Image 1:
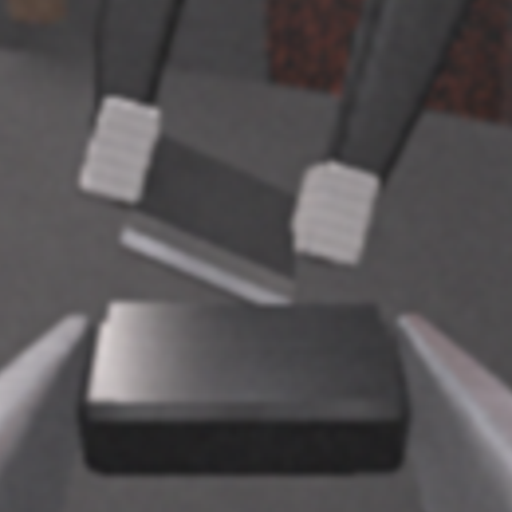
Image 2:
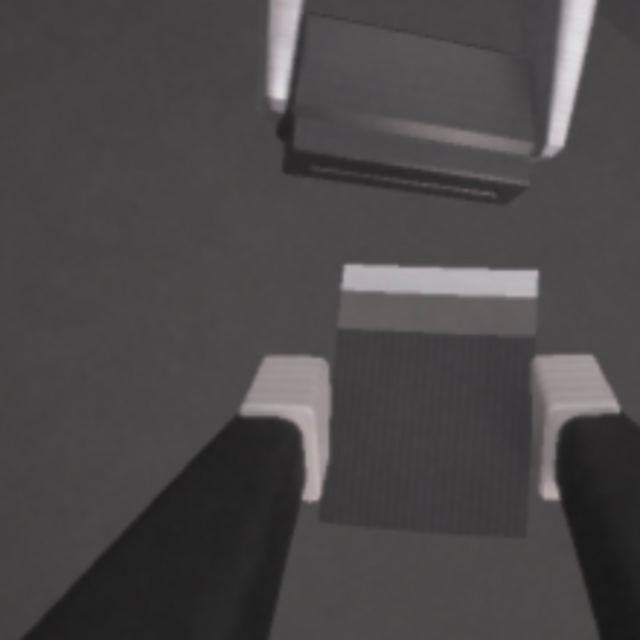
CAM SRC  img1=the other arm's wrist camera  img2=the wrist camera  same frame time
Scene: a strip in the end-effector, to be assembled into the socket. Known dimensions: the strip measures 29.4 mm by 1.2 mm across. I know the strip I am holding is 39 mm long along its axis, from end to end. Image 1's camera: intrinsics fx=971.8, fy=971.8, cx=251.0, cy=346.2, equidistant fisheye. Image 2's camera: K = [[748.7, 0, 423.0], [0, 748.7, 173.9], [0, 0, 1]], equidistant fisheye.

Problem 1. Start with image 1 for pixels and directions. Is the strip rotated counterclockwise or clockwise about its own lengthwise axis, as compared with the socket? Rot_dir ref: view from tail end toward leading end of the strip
Counterclockwise

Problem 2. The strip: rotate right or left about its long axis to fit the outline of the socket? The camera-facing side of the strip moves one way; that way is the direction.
Left

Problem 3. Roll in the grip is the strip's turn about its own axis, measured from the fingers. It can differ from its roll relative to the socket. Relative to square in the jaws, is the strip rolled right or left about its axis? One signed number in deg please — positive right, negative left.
7

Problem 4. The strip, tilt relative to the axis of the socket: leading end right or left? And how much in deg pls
4 degrees left

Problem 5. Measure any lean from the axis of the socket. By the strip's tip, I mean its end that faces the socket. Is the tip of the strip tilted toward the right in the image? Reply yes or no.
no

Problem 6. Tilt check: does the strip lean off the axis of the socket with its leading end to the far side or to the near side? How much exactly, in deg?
0 degrees
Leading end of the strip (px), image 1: (207, 283)
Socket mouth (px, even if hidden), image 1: (243, 330)
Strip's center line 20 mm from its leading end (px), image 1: (218, 217)
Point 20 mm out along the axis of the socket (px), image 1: (243, 253)
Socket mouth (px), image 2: (408, 180)
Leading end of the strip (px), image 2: (440, 269)
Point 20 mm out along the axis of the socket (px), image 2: (405, 306)
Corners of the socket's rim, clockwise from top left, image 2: (313, 163), (500, 191), (495, 195), (311, 168)
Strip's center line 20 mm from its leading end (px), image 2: (430, 400)
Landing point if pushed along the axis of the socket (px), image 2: (440, 187)
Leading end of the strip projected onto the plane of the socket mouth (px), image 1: (204, 336)
